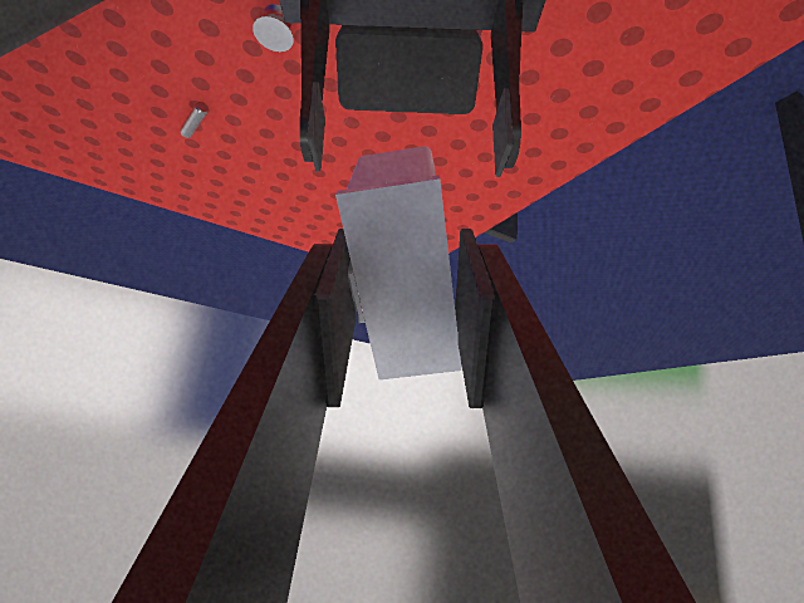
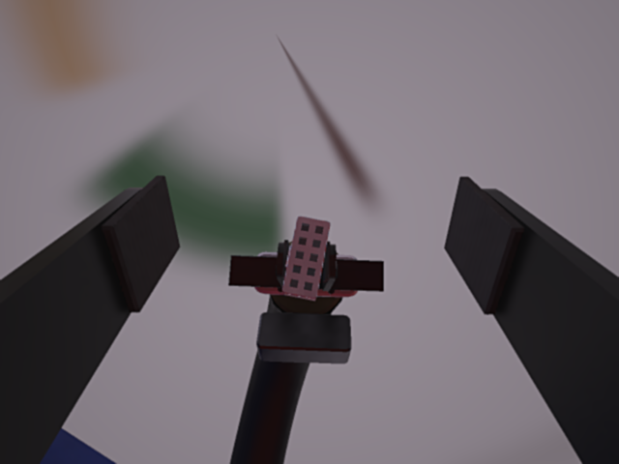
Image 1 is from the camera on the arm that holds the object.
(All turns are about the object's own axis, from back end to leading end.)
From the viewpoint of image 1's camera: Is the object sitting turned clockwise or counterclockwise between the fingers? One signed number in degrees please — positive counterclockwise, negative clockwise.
9
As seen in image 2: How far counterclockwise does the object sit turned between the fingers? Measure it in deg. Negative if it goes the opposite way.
-9
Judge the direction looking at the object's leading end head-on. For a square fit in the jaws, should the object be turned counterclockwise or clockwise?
Counterclockwise
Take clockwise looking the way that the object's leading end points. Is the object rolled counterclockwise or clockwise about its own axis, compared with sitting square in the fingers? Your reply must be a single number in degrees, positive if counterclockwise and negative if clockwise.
9
